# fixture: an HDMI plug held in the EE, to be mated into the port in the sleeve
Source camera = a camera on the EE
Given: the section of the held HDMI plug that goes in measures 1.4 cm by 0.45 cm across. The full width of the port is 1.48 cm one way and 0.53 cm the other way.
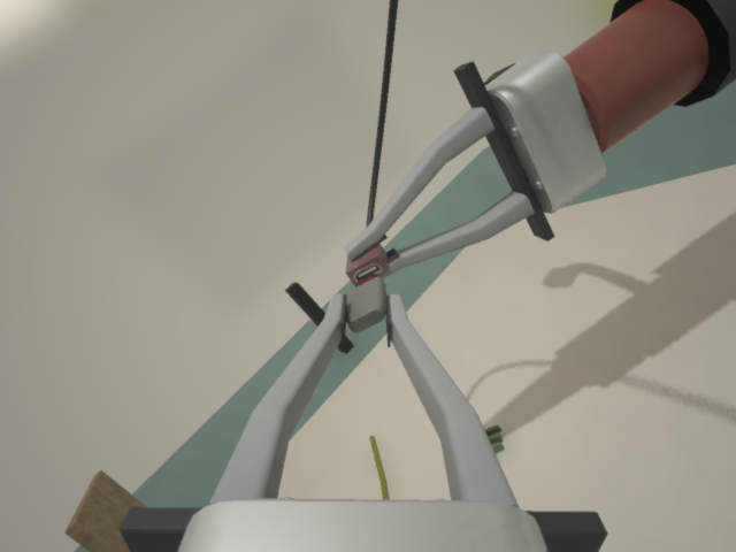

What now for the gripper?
It's lined up and straight, so push it straight in.
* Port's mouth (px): [367, 272]
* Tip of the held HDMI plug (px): [366, 280]
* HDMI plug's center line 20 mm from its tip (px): [366, 300]
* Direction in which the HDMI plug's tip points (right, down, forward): [0.01, -0.48, 0.88]
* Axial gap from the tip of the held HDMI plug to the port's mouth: 0.0099 m
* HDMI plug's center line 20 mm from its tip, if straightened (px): [366, 300]
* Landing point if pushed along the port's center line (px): [366, 272]
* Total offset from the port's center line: 0.0003 m
